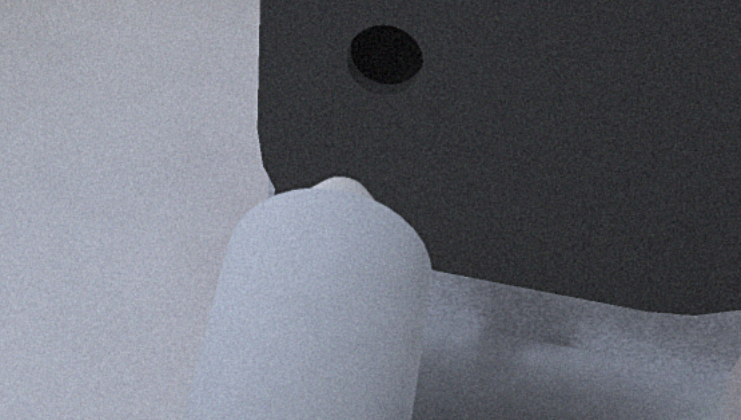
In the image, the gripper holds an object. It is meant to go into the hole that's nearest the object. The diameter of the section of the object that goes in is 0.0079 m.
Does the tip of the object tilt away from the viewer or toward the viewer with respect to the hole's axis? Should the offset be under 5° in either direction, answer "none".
none
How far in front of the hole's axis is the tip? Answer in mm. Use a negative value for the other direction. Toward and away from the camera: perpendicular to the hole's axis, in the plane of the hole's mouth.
-1.4
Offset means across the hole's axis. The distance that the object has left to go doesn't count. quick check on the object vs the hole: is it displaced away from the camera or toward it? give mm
away from the camera, 1.4 mm
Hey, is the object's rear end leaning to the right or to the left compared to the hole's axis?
Right
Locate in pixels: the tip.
[341, 200]
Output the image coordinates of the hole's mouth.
[384, 61]
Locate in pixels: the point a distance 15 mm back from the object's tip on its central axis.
[318, 316]
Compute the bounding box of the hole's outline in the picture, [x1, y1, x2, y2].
[346, 25, 422, 95]
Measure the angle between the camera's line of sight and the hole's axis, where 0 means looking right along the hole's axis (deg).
30
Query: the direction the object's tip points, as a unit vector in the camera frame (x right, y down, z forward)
[0.18, -0.69, 0.71]
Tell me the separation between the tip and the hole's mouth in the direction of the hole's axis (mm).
22.7
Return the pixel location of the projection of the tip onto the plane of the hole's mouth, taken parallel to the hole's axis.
[383, 73]
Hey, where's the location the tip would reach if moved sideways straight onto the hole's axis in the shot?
[342, 187]
